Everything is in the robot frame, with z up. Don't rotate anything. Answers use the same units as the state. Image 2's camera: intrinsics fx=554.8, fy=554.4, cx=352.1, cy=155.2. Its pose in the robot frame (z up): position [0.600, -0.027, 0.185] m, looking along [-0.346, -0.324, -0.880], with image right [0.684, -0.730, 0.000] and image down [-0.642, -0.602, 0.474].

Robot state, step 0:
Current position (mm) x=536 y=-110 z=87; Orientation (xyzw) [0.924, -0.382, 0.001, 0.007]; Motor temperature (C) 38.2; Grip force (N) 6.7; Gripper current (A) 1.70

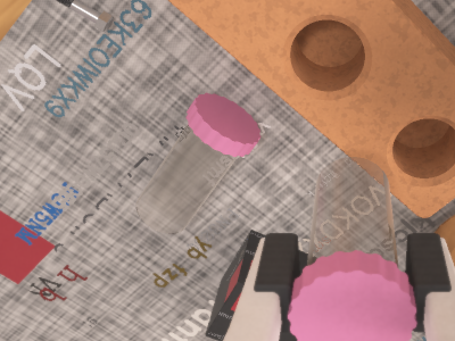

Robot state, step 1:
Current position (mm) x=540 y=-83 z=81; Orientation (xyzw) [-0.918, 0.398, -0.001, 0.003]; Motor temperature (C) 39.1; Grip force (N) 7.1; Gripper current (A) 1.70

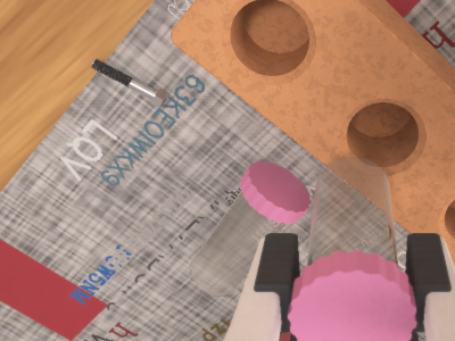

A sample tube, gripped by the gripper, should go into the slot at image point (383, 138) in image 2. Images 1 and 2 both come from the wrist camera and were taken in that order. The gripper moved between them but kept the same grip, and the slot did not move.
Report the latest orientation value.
[-0.918, 0.398, -0.001, 0.003]
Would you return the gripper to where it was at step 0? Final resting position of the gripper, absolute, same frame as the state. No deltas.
x=536 y=-110 z=87
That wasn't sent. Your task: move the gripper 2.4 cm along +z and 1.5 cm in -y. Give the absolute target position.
x=540 y=-98 z=105
